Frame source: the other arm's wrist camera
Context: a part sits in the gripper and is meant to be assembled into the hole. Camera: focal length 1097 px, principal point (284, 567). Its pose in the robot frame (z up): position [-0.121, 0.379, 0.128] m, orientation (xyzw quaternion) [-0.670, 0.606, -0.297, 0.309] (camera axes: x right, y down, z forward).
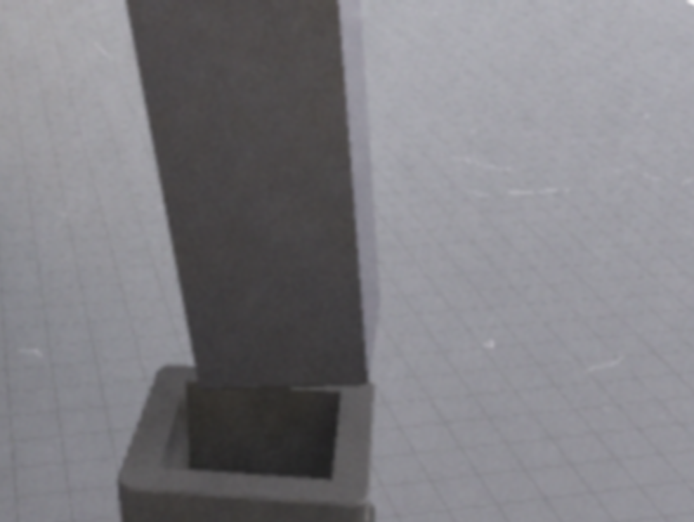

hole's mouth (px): (254, 427)
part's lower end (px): (294, 348)
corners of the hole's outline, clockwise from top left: (186, 380), (341, 391), (332, 480), (158, 467)
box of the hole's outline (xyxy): [158, 380, 341, 480]
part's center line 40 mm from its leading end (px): (260, 77)
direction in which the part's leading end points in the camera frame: [0.12, 0.77, 0.63]
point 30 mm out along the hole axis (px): (256, 241)
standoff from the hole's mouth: 10 mm
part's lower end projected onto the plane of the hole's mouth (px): (292, 404)
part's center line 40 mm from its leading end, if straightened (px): (303, 75)
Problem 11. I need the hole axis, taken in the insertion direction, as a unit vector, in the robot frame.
[0.00, 0.00, -1.00]
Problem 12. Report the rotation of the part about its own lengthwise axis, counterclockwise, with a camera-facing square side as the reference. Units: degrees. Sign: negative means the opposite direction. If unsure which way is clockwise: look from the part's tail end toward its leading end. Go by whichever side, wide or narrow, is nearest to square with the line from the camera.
-11
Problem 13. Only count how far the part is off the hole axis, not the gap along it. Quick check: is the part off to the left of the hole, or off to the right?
It's off to the right.
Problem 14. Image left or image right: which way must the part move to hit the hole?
Image left
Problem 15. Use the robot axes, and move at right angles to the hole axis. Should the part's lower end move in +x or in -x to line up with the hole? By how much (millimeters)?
-x, 8 mm
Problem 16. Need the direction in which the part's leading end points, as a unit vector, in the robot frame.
[0.02, -0.14, -0.99]
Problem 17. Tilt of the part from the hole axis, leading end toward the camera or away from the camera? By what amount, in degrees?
0°
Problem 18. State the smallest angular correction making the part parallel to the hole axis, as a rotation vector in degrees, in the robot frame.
[8, 1, 0]
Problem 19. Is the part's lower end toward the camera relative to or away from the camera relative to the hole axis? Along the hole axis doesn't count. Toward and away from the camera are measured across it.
away
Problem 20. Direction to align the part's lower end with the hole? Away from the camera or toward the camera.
toward
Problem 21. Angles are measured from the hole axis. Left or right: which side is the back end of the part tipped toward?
Left
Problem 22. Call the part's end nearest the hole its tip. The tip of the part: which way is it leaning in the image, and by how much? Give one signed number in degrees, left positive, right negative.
-8°
